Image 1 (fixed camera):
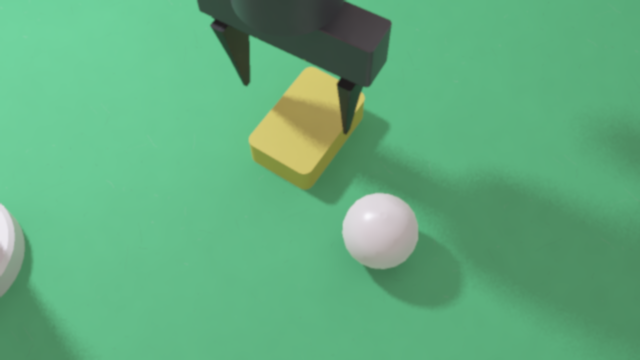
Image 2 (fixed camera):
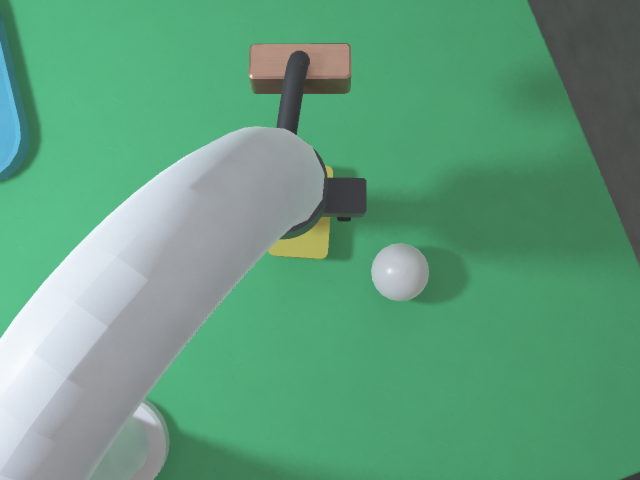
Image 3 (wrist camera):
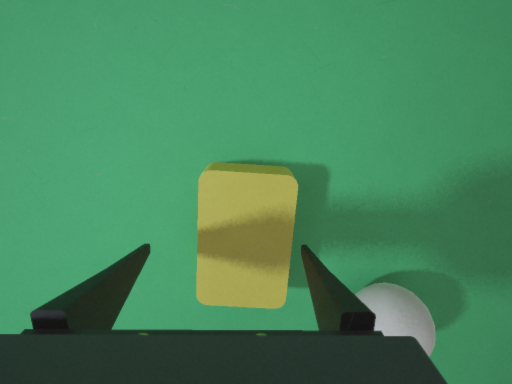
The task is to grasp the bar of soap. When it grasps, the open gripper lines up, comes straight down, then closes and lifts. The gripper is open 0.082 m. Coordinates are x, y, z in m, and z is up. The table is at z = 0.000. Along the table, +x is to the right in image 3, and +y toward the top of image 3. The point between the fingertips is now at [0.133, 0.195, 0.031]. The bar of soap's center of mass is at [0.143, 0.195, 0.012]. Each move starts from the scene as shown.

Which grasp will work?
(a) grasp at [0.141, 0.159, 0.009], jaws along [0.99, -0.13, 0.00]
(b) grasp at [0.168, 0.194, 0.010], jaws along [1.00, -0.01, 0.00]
(a)

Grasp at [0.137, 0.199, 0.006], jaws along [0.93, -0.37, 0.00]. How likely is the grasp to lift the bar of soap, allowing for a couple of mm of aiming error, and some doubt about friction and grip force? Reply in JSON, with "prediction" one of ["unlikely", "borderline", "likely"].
{"prediction": "likely"}

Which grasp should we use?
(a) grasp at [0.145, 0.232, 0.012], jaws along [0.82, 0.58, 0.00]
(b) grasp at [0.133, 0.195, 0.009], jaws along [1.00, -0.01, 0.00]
(b)

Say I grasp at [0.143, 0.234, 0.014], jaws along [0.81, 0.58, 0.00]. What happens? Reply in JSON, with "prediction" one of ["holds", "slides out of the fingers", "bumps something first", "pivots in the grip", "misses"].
{"prediction": "slides out of the fingers"}

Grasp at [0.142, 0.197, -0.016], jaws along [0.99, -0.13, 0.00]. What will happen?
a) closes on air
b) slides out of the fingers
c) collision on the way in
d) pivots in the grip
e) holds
c

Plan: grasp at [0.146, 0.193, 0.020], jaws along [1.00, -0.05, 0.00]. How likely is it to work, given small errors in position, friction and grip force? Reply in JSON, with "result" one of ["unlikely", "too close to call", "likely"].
{"result": "likely"}

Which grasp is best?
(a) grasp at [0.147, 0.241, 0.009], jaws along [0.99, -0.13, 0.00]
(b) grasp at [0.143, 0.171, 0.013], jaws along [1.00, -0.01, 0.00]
(b)
